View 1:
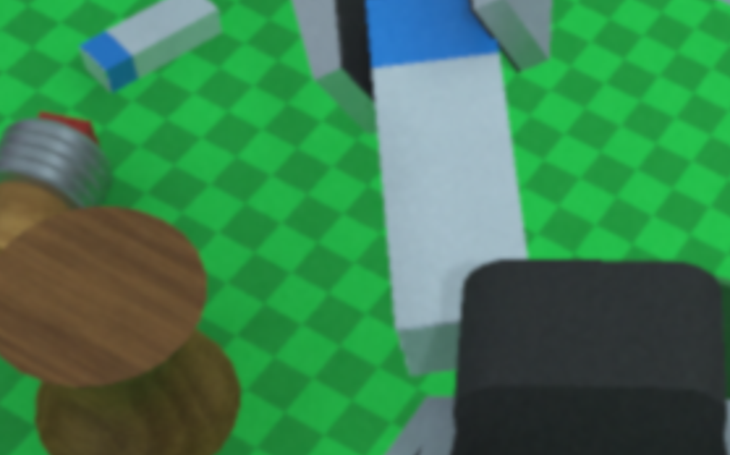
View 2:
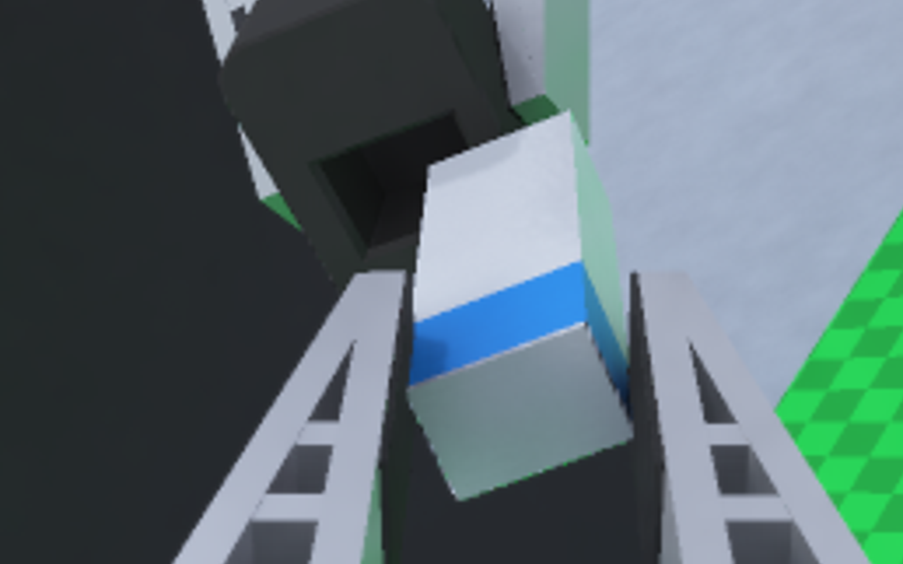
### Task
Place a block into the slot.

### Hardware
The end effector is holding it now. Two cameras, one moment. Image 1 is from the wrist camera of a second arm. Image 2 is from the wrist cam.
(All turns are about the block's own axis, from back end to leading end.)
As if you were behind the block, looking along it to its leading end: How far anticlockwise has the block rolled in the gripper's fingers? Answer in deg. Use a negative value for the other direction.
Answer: 23
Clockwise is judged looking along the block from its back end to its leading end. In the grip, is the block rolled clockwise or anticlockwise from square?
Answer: Anticlockwise
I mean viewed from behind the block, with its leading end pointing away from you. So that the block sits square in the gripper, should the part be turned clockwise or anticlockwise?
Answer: Clockwise
